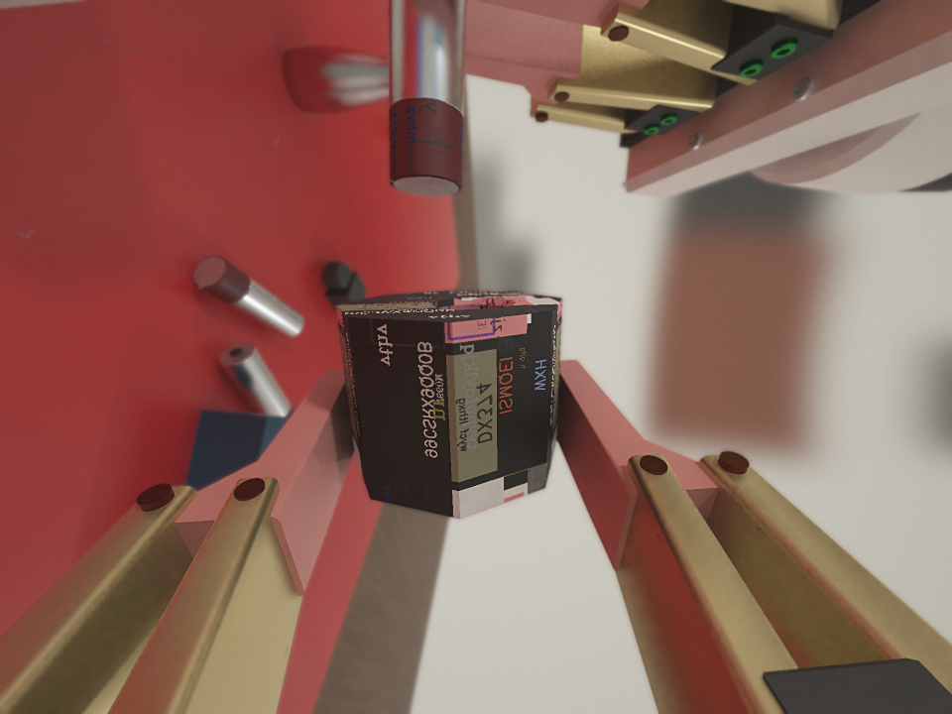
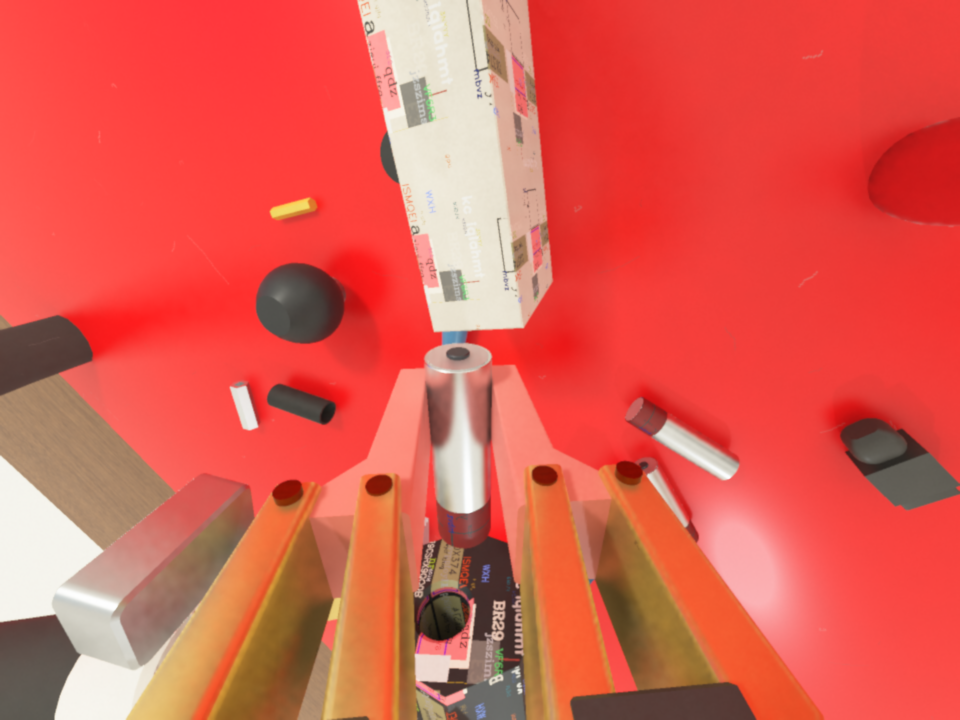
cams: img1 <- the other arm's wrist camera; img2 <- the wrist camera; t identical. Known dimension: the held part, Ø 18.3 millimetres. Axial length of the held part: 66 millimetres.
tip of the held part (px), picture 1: (426, 187)
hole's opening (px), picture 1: (471, 303)
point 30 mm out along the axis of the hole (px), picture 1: (467, 171)
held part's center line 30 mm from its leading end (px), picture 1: (427, 54)
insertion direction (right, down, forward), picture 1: [0.02, 0.96, 0.28]
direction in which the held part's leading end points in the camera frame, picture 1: [-0.03, 0.99, 0.17]
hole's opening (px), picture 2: (443, 609)
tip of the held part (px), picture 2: (464, 525)
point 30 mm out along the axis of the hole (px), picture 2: (429, 546)
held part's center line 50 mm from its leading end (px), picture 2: (459, 403)
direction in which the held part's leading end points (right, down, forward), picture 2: [0.01, 0.90, 0.44]
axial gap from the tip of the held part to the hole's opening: 28 mm
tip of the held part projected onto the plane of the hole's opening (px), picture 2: (474, 582)
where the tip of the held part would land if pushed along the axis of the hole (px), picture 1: (432, 299)
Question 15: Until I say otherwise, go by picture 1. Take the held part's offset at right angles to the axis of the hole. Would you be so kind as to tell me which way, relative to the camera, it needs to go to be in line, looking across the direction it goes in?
Toward the camera
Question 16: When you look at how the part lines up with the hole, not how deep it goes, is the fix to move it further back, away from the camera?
No
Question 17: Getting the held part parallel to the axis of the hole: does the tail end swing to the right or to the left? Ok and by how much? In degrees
left, 3°
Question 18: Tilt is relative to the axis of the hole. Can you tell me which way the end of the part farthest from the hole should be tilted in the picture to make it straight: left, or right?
Left
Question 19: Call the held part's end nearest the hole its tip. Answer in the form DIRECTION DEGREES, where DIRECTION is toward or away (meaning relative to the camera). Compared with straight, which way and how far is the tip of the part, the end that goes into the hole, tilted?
toward 6
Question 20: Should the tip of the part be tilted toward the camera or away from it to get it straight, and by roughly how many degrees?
Away from the camera, 6°
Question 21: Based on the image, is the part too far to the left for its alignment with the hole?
Yes
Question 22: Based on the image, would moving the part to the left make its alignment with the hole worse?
Yes
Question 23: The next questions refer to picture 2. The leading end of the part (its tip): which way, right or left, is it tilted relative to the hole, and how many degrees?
Left, 5°
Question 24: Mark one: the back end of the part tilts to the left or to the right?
right
